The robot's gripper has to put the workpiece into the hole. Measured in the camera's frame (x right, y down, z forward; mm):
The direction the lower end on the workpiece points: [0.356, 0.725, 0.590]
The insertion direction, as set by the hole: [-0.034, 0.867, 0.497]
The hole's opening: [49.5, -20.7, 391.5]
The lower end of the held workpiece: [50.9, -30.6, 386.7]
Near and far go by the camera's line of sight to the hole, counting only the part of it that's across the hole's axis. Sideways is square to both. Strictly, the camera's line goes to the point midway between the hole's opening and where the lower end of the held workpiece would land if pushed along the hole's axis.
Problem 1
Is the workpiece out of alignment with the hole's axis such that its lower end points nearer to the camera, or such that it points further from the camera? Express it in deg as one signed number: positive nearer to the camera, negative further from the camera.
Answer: -13
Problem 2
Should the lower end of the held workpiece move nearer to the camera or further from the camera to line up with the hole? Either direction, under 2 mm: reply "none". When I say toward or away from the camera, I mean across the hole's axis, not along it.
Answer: none
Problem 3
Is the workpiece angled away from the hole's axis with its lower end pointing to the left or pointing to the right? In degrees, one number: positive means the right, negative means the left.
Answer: 21
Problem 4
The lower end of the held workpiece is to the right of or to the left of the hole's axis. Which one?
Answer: right
